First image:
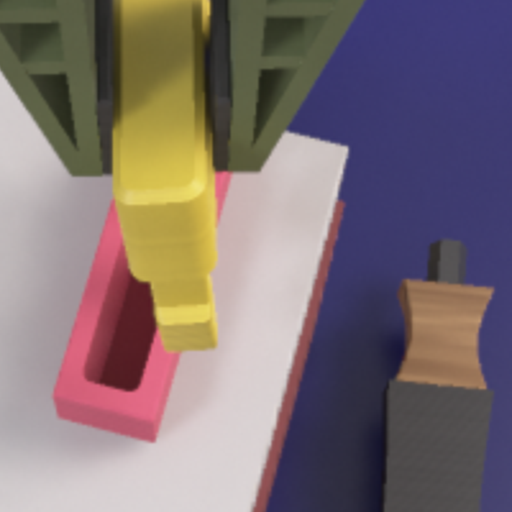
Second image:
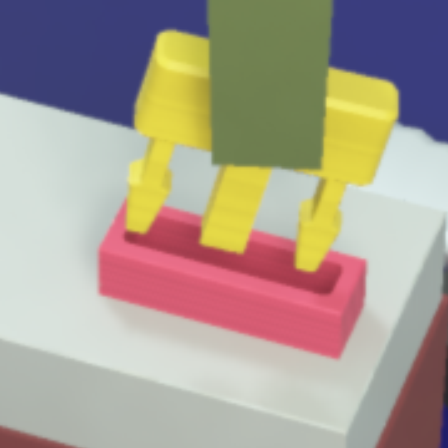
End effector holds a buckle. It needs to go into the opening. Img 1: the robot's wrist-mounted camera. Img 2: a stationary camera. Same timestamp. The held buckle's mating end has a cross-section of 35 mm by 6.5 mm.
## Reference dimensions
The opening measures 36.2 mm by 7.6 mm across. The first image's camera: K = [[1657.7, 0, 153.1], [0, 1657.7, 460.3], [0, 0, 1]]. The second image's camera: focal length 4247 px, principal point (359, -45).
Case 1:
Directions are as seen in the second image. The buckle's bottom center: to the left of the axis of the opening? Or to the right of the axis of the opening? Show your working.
Bottom at (221, 237), opening at (232, 253)
Gap along the axis ≈ 8.9 mm
Pushed straight in, it lands at (220, 276)
Its miss has a component of 11.1 px left
Scale that way ≈ 6.16 px/mm
Offset = 11.1 / 6.16 = 1.8 mm
Answer: Left

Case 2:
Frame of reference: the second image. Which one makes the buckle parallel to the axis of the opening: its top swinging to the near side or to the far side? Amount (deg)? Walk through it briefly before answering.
Bottom at (221, 237)
10 mm back along its center line: (237, 191)
If it were straight, that would be at (222, 193)
The difference has a component of 3.8 px to the far side
At about 4.46 px/mm, that's 3.8 / 4.46 = 0.9 mm
Its top leans asin(0.9 / 10) = 5° that way, so its bottom points to the near side
Answer: Near side, 5 degrees

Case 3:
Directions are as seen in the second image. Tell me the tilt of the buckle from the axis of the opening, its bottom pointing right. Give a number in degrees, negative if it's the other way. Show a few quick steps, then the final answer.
Bottom at (221, 237)
10 mm back along its center line: (237, 191)
If it were straight, that would be at (222, 193)
The difference has a component of 15.1 px right
At about 6.29 px/mm, that's 15.1 / 6.29 = 2.4 mm
Its top leans asin(2.4 / 10) = 14° that way, so its bottom points left
Answer: -14

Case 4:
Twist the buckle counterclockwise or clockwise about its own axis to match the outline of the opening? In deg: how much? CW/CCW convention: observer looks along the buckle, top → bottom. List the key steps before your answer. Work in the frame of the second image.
Across its bottom, its midline runs from (126, 215) to (316, 259)
Matched to the opening, that would run from (132, 198) to (311, 276)
So it's rolled about 17° counterclockwise
Answer: Clockwise, 17 degrees

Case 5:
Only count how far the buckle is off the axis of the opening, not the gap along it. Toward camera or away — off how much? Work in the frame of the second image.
5.3 mm toward the camera.

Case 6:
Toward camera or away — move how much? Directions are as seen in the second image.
5.3 mm away from the camera.

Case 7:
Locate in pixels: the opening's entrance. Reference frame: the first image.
(147, 257)

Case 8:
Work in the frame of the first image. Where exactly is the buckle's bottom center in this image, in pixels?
(189, 242)

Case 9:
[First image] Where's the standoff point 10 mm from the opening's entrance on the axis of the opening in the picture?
(145, 228)

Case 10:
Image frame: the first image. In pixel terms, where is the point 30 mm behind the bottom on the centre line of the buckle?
(162, 80)

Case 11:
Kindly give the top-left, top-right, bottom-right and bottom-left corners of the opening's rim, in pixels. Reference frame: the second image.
(136, 209), (345, 265), (330, 297), (120, 240)

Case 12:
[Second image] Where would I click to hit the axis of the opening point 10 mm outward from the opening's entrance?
(233, 209)

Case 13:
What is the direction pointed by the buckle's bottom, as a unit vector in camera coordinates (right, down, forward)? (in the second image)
[-0.27, 0.77, 0.57]

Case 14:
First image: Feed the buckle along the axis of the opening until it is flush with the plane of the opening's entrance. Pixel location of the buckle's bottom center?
(189, 268)

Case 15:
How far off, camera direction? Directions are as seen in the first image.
1.6 mm too close to the camera.

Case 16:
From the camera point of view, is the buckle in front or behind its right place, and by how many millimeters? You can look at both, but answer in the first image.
In front, 1.6 mm
